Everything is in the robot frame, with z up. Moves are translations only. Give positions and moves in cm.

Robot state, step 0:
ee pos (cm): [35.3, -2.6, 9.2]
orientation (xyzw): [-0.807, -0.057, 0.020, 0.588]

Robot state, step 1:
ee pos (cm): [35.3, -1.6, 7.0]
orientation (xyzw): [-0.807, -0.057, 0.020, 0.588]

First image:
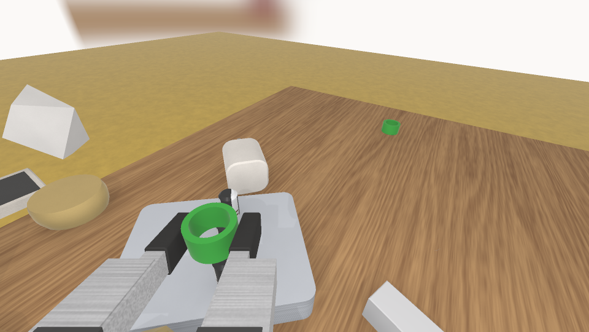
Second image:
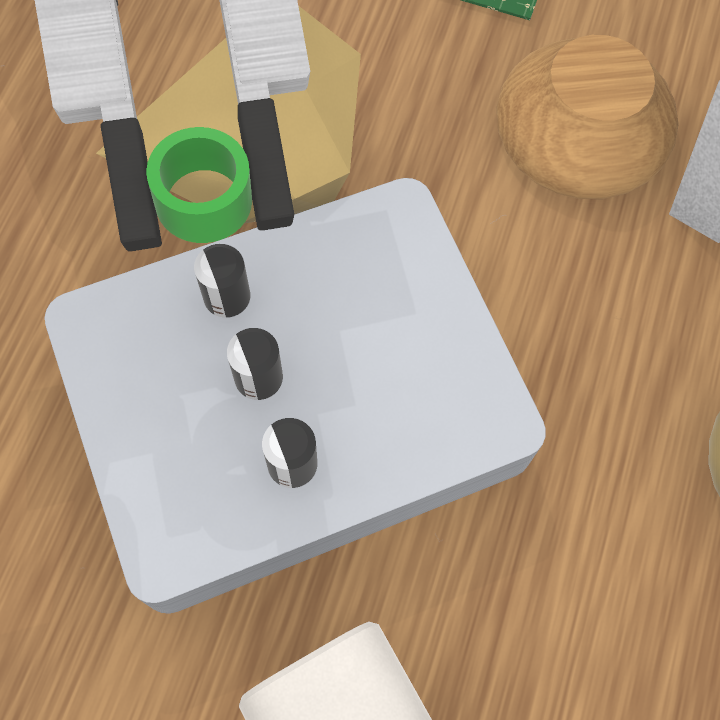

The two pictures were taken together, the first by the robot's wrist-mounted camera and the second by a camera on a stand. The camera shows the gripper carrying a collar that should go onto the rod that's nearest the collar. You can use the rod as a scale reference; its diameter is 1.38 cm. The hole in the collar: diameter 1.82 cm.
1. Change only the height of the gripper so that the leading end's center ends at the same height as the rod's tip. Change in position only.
[0.0, 0.0, -2.2]
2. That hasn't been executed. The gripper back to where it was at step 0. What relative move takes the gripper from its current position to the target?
[0.0, -1.0, 2.2]
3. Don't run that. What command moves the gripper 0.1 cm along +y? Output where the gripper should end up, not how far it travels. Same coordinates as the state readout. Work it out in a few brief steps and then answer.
Now at [35.3, -1.6, 7.0]
Move by [0.0, 0.1, 0.0]
x: 35.3 + 0.0 = 35.3
y: -1.6 + 0.1 = -1.5
z: 7.0 + 0.0 = 7.0
=> [35.3, -1.5, 7.0]
